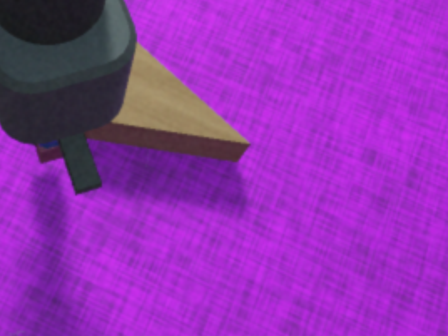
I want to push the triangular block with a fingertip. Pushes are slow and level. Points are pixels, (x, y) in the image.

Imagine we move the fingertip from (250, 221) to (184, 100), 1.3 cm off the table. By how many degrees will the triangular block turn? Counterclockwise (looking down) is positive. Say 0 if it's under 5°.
44
